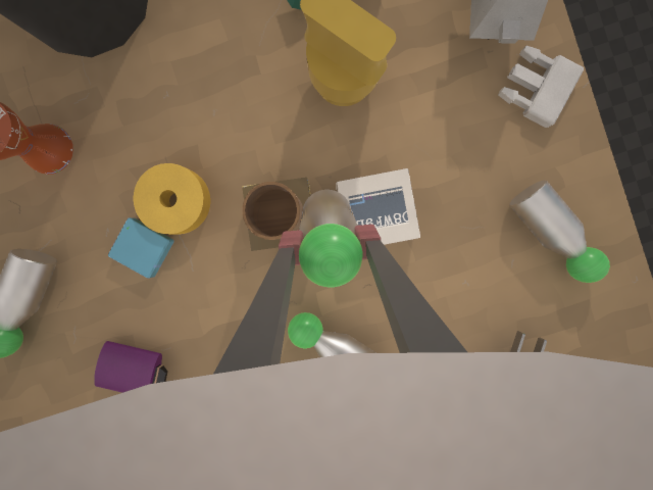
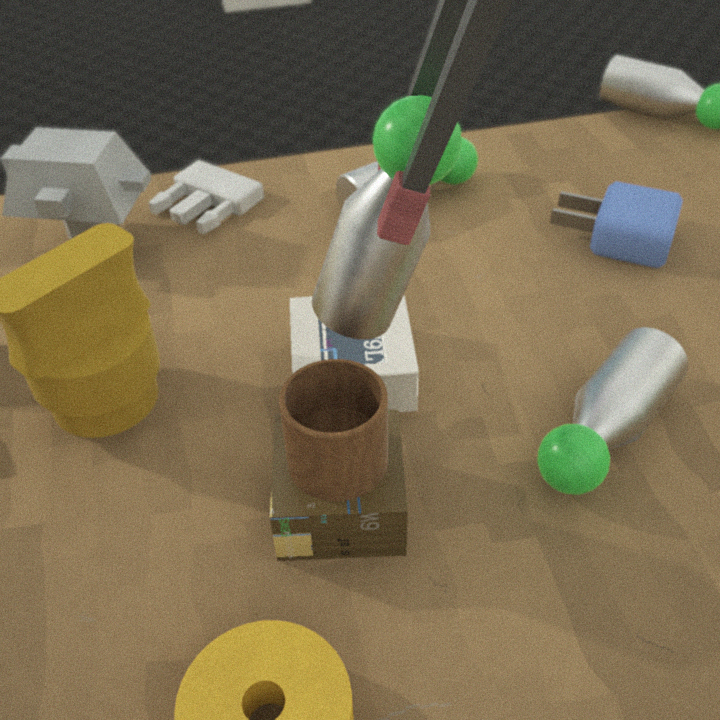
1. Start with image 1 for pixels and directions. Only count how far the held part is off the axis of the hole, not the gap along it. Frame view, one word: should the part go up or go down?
up

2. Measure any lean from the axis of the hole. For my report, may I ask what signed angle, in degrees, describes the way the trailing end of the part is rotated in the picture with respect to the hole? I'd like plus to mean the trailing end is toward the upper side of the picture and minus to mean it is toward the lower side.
-18°

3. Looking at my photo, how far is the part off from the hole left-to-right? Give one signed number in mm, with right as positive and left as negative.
+26.3 mm

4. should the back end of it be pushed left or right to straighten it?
left
